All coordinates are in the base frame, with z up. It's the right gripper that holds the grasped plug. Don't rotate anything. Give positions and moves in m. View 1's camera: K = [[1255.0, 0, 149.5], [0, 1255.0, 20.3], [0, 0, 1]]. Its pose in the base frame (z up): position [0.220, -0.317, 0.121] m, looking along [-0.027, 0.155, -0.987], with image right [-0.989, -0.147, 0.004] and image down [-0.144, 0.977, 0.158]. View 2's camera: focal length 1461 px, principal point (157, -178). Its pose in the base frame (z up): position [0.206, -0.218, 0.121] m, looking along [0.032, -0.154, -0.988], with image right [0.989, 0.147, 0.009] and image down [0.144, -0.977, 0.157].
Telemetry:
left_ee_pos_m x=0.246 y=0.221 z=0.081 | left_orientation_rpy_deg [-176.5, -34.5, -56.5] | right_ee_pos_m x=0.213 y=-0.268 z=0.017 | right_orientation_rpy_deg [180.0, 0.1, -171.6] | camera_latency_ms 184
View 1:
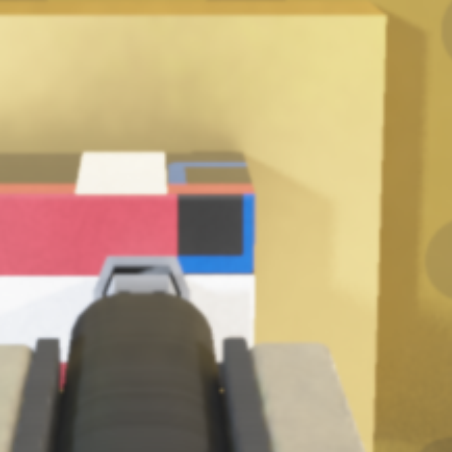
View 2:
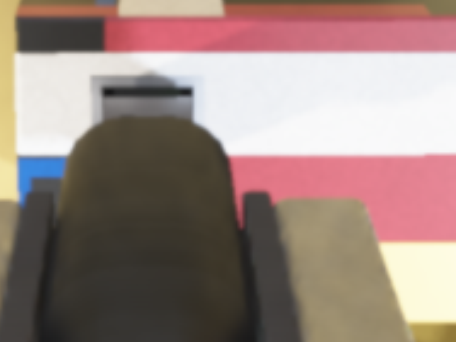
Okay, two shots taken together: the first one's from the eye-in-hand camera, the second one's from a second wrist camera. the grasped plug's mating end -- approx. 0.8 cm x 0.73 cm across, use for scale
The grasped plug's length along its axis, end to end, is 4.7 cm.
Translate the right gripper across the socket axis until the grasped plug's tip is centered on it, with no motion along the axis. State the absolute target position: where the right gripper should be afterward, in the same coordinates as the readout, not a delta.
x=0.213 y=-0.268 z=0.017

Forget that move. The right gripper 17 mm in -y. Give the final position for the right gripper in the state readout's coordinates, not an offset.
x=0.213 y=-0.285 z=0.017
